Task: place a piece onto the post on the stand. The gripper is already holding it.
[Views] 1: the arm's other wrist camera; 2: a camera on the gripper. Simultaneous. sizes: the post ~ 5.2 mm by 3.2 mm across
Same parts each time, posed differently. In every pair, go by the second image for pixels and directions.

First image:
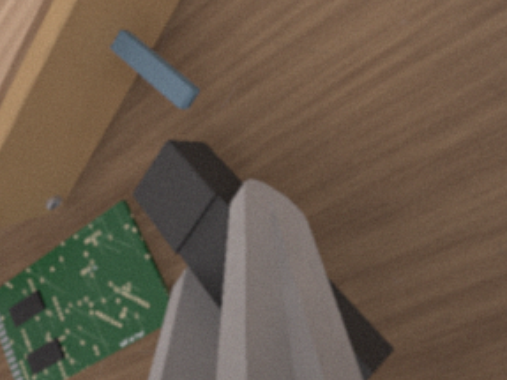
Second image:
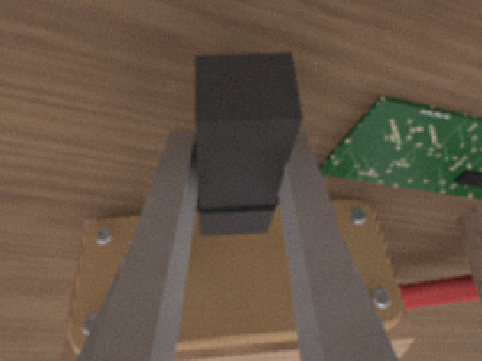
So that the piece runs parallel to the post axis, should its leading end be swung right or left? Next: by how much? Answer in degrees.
0°
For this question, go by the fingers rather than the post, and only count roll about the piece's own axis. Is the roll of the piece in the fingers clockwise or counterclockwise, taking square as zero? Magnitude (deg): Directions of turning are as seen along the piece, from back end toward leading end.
Counterclockwise, 4°
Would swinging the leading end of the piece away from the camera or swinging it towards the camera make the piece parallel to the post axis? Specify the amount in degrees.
Towards, 11°
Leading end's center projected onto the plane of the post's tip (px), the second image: (232, 211)

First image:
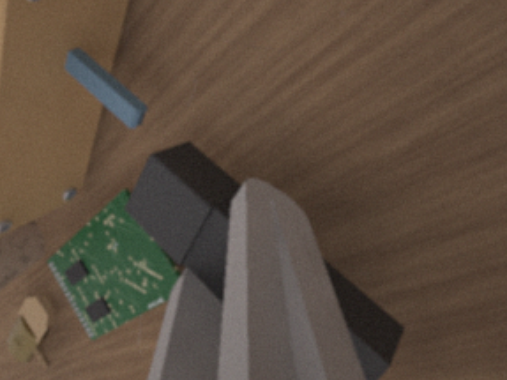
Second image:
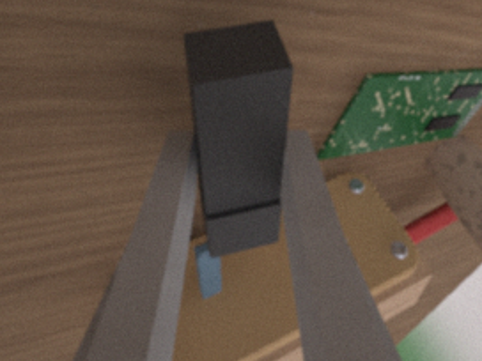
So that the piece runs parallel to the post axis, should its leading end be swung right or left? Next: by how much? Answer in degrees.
0°
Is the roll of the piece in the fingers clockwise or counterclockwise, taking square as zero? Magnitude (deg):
Counterclockwise, 13°
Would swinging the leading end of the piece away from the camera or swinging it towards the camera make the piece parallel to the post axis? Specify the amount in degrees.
0°
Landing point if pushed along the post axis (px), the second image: (238, 240)

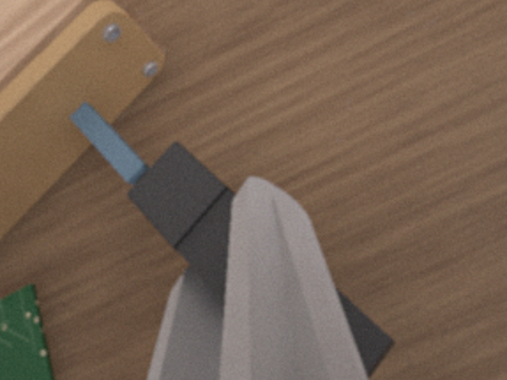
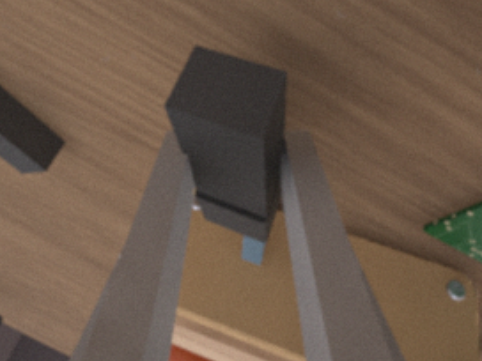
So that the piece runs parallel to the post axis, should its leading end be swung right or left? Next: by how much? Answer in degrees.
Left, 4°
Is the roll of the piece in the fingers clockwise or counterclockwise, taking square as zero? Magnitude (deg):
Clockwise, 21°
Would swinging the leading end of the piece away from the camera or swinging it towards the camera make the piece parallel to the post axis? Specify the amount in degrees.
Towards, 9°
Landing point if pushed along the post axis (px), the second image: (243, 209)

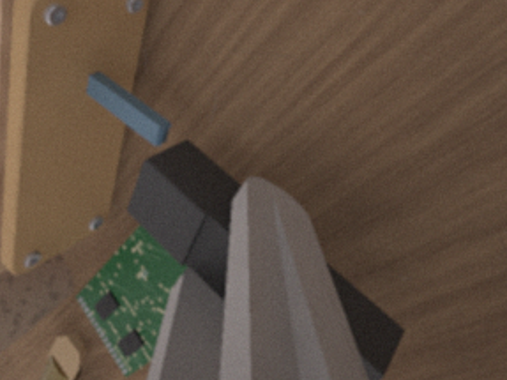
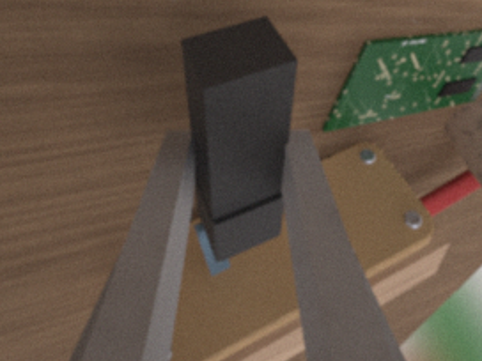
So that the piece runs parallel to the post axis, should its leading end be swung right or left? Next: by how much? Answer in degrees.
Right, 6°
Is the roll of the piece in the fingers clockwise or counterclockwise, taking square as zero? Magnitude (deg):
Counterclockwise, 23°
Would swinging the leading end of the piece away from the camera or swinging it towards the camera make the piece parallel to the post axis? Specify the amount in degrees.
Away, 1°
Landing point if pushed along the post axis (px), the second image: (239, 226)
